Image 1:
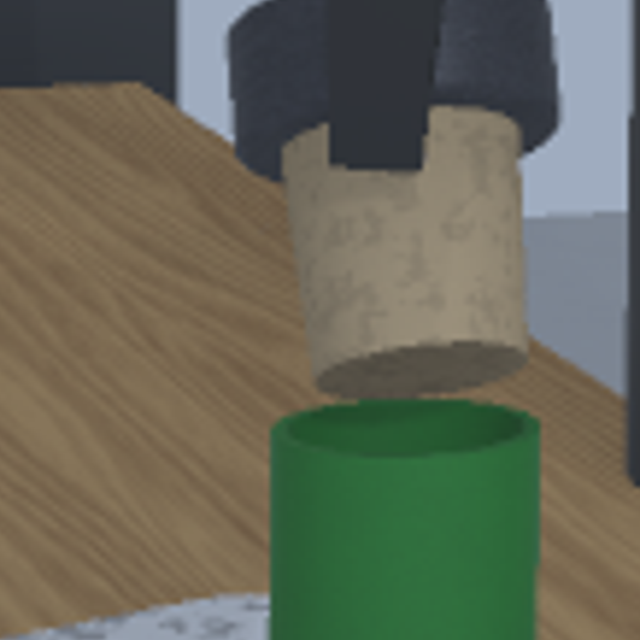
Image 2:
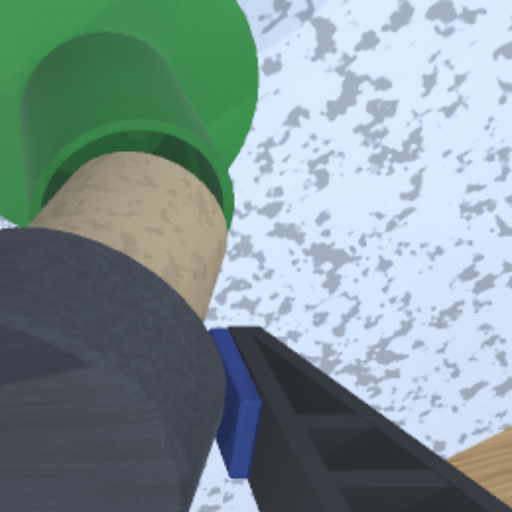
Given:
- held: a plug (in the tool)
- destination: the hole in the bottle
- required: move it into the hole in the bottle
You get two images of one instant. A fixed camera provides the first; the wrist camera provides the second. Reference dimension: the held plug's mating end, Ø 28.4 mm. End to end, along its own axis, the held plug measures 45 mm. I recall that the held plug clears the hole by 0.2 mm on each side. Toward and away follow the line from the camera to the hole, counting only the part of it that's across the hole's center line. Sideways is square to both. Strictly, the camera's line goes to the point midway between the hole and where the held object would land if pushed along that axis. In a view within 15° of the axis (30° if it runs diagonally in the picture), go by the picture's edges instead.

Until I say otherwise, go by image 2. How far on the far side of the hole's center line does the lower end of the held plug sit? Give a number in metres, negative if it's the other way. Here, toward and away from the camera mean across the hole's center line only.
-0.0015

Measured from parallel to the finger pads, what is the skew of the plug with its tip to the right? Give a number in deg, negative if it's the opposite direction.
+26

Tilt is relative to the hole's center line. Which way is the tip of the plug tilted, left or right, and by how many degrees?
Right, 27 degrees

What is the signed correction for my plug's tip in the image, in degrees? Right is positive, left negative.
-27°

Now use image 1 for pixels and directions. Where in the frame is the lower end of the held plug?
[421, 371]

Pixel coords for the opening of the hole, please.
[406, 427]

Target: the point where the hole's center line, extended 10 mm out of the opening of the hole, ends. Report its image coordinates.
[407, 345]

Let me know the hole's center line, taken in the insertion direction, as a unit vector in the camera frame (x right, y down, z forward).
[-0.02, 1.00, 0.05]

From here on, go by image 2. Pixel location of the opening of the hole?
[130, 215]

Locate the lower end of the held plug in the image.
[140, 227]

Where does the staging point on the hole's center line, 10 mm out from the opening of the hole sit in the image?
[140, 247]

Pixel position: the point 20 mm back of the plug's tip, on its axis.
[93, 310]

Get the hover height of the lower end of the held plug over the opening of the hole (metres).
0.0069

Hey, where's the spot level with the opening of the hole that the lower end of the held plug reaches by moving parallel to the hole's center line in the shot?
[134, 205]

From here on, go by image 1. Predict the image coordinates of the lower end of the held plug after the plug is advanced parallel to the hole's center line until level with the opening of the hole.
[420, 427]

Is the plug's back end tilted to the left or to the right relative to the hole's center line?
Left

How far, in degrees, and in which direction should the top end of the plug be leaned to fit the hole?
6° to the right
